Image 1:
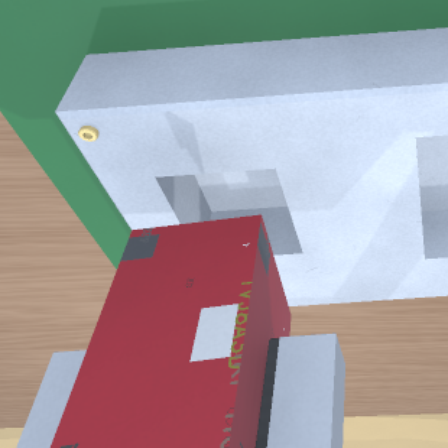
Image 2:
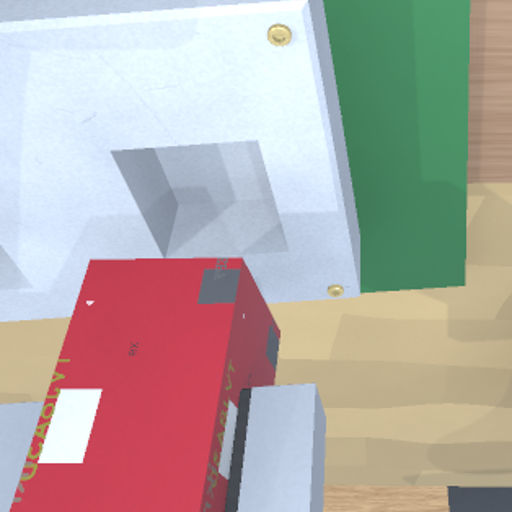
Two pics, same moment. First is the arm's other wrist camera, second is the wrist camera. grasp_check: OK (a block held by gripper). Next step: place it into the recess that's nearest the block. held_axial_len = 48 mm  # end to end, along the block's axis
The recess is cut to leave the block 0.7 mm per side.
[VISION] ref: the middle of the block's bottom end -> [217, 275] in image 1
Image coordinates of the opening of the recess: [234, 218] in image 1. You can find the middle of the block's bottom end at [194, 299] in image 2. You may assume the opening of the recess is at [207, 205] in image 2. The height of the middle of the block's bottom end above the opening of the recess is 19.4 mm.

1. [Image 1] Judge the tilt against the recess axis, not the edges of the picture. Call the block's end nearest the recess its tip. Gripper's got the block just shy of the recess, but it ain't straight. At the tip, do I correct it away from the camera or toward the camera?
Toward
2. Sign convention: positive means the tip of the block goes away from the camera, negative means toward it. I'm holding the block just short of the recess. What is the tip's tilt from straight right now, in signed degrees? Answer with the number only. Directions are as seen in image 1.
9
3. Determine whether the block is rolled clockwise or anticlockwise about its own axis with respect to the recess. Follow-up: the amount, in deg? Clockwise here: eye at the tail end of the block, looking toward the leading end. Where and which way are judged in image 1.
0°
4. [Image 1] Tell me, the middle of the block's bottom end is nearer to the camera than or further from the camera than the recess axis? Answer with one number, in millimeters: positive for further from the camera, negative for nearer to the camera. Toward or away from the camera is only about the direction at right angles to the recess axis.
-4.8
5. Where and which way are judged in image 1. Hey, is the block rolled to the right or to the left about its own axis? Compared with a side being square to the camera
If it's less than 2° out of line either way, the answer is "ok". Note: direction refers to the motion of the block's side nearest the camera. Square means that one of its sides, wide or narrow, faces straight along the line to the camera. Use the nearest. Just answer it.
Left
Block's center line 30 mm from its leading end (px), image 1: [191, 405]
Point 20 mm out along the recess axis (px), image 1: [220, 289]
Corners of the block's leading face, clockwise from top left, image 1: [131, 230], [261, 214], [291, 315], [179, 329]
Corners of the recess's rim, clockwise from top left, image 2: [109, 150], [257, 140], [289, 251], [164, 260]
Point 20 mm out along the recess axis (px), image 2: [190, 287]
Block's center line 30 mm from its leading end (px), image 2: [159, 468]
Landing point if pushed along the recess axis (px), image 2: [210, 220]
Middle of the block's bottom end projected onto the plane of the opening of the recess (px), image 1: [232, 206]
